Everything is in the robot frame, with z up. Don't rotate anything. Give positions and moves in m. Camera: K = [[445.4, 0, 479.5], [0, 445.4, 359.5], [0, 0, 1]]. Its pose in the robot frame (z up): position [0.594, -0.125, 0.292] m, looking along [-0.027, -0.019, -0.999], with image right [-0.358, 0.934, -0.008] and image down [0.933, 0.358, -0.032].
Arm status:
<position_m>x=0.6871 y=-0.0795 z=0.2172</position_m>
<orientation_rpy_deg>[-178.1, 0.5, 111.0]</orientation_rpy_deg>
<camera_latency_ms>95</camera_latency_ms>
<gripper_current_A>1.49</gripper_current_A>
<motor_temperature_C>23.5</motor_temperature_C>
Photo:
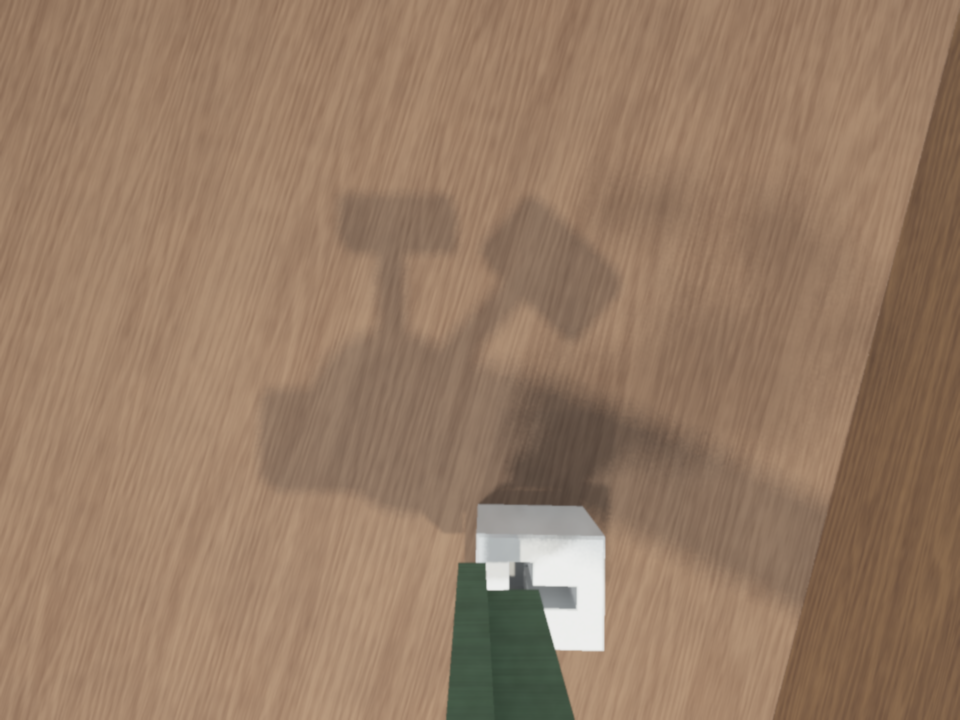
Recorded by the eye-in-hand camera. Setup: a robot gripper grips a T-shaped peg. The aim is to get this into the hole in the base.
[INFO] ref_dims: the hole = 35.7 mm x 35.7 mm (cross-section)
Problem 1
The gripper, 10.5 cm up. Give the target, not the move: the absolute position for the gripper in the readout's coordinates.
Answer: x=0.6871 y=-0.0795 z=0.3222

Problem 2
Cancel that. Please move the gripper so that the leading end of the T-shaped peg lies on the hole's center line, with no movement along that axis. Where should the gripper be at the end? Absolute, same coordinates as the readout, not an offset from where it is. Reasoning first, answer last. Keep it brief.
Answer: Now at x=0.6871 y=-0.0795 z=0.2172
Move by x=0.0073 y=0.0290 z=0.0000
x: 0.6871 + 0.0073 = 0.6944
y: -0.0795 + 0.0290 = -0.0505
z: 0.2172 + 0.0000 = 0.2172
Answer: x=0.6944 y=-0.0505 z=0.2172
